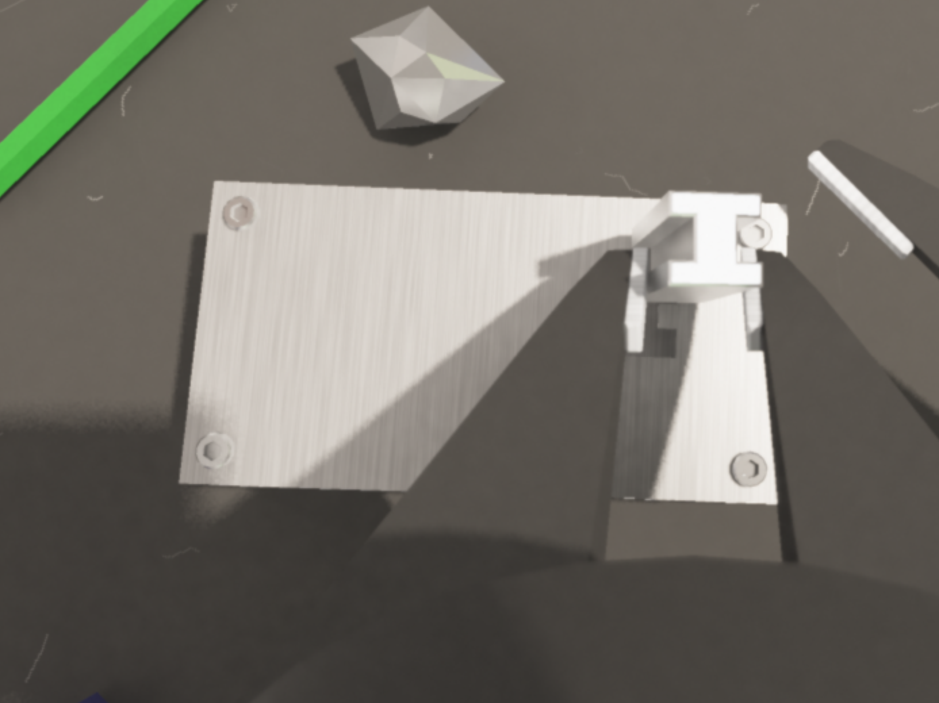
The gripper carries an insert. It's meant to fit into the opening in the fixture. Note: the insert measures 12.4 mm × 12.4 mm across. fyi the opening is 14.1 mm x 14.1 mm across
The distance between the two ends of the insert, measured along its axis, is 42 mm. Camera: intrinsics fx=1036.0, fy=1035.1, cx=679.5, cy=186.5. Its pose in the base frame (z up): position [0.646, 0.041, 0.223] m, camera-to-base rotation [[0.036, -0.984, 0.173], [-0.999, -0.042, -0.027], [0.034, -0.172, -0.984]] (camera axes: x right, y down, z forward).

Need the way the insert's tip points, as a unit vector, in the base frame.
[0.01, 0.13, -0.99]
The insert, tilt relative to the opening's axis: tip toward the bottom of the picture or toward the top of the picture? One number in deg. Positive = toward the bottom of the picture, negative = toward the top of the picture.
-1
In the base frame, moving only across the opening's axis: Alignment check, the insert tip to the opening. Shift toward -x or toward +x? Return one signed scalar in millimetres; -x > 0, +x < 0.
8.3
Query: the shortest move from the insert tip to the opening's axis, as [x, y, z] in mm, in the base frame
[-8.3, 4.9, 0.0]
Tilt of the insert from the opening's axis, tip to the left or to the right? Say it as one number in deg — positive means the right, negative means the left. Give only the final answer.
-7
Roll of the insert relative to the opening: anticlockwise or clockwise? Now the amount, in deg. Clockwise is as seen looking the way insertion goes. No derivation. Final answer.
2° anticlockwise
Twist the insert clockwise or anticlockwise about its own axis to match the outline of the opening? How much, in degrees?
2° clockwise
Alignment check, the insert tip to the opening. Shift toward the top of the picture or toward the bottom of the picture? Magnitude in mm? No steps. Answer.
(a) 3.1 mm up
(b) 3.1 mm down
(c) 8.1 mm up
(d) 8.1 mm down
d
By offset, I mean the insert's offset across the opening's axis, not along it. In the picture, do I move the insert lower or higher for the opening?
Move it lower in the picture.
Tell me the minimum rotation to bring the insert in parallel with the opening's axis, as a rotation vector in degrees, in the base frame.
[-7, 0, 0]
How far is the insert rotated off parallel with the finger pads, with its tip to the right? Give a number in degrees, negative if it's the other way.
-10
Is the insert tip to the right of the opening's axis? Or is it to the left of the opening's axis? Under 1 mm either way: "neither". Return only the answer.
Right
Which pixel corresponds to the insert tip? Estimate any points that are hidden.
[667, 265]
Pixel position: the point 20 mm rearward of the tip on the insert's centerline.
[687, 254]
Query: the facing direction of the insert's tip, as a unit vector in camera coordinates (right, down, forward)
[-0.16, 0.16, 0.97]
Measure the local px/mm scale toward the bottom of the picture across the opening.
5.9
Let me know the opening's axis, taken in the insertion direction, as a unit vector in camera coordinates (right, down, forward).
[-0.03, 0.17, 0.98]
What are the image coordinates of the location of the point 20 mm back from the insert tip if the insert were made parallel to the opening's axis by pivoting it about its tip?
[670, 253]
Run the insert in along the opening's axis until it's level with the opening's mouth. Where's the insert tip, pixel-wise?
[667, 267]
